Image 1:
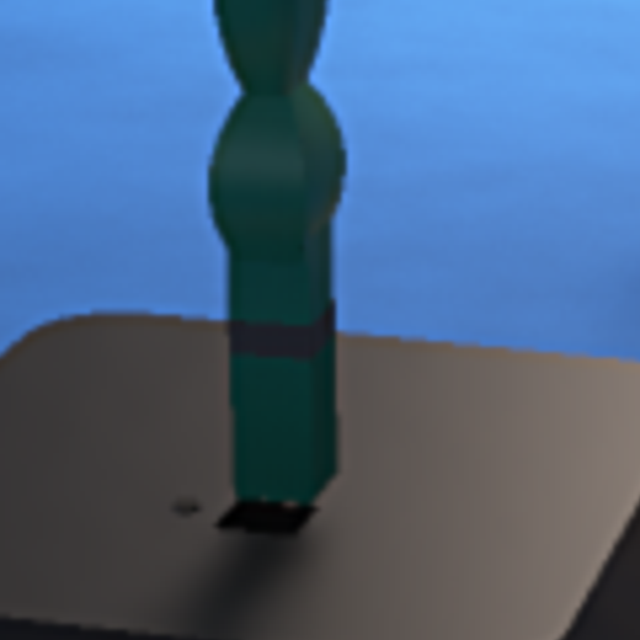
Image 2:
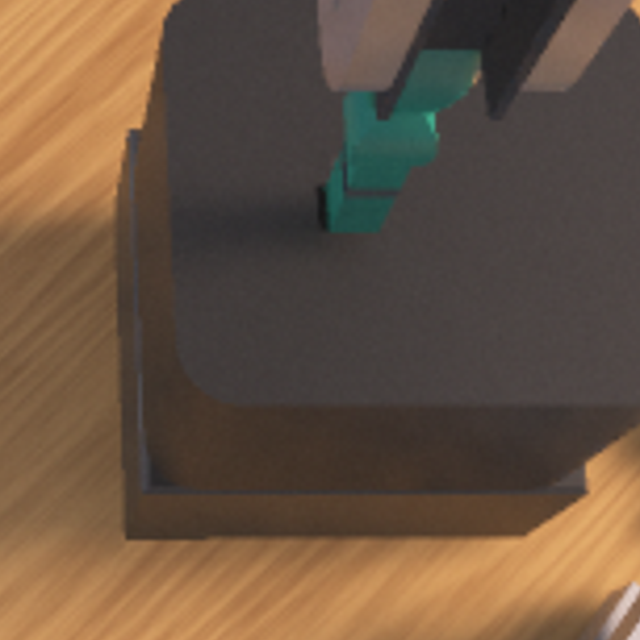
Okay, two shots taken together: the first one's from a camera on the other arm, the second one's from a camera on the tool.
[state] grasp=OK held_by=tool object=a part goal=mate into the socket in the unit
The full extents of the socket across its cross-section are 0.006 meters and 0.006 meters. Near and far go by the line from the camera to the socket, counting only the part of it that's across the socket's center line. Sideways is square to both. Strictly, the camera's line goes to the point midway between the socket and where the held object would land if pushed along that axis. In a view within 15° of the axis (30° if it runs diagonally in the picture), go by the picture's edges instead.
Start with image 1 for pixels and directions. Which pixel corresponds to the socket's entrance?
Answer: [266, 517]
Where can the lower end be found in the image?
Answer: [286, 486]
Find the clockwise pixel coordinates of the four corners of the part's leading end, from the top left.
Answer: [260, 468], [338, 474], [314, 504], [233, 498]
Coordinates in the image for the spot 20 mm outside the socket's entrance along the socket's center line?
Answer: [267, 243]
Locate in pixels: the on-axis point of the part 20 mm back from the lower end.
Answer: [278, 211]
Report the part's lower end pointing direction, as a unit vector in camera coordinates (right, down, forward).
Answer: [-0.01, 0.96, 0.27]
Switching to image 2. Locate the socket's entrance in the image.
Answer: [342, 207]
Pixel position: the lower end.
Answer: [351, 211]
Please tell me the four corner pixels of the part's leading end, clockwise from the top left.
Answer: [324, 188], [373, 188], [377, 233], [328, 233]
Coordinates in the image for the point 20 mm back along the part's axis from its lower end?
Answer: [384, 138]
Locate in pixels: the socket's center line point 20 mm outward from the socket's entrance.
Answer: [377, 140]
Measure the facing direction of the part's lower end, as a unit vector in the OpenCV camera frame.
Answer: [0.00, 0.43, 0.90]
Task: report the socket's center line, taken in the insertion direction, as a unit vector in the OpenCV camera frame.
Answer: [-0.01, 0.40, 0.92]
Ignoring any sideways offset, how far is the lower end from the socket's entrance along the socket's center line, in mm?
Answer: 2.3 mm
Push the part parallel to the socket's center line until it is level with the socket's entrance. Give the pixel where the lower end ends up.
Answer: [347, 218]
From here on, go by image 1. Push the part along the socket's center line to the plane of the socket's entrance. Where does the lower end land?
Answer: [286, 516]
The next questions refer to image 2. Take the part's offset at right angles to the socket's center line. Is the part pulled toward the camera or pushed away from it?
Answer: pulled
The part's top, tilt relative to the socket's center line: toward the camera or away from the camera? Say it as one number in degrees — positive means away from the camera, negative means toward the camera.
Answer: +1
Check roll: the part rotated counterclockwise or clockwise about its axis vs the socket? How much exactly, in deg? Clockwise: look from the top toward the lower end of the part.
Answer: 0°
